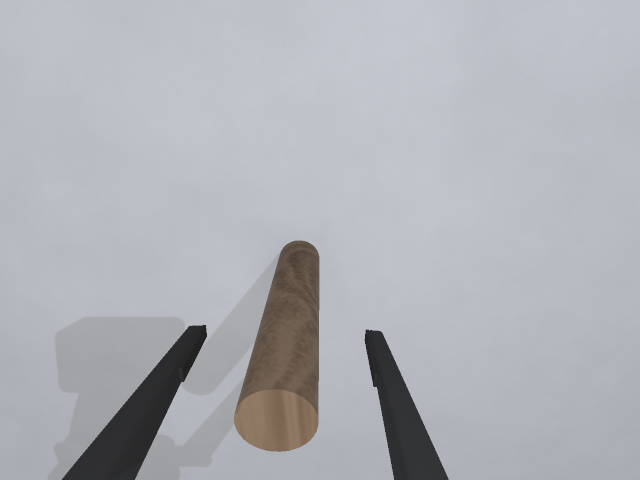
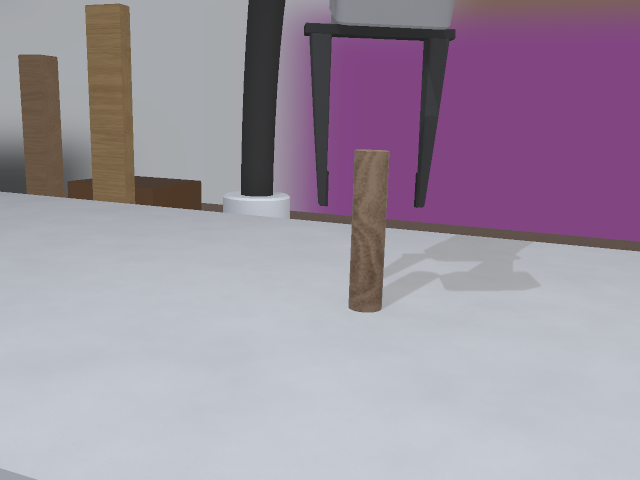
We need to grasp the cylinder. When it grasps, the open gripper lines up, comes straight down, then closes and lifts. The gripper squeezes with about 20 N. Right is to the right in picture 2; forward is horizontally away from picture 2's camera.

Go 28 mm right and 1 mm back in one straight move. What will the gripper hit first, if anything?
The cylinder
